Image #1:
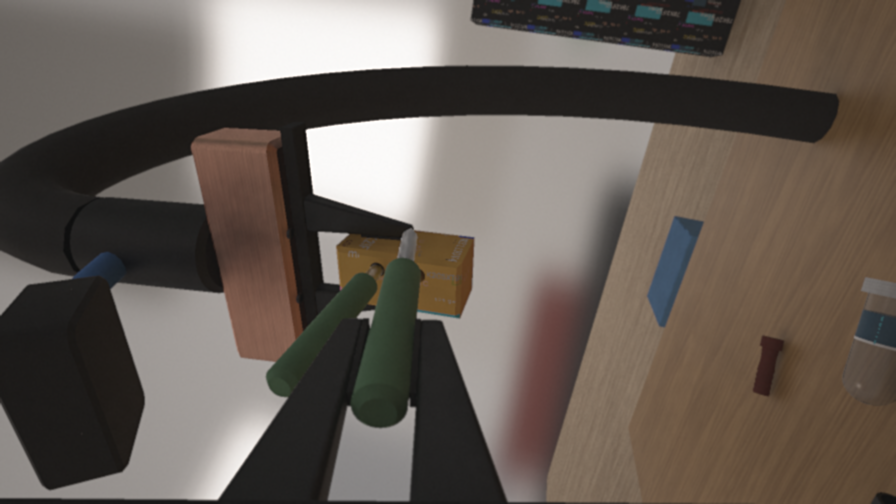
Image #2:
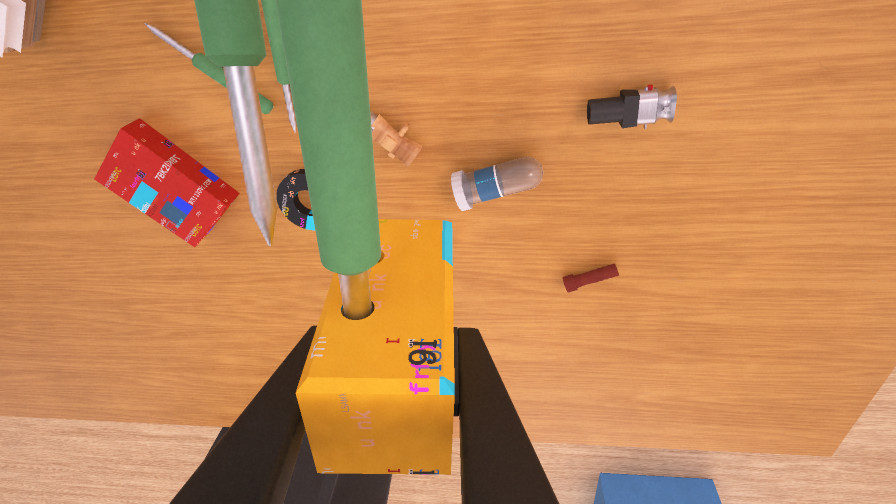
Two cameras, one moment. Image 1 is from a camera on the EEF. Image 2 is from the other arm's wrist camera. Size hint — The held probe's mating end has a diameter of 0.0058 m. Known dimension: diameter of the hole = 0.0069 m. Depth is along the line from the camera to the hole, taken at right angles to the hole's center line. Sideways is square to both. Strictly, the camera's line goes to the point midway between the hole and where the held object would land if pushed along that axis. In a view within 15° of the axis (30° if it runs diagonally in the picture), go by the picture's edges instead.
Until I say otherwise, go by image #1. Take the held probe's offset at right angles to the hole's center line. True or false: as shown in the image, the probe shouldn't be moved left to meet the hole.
True

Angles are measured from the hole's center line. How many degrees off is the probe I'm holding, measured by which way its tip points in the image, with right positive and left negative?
-11°

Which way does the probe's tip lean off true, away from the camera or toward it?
Away

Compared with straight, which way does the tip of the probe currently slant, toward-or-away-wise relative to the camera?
Away from the camera

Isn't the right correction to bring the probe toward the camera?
No
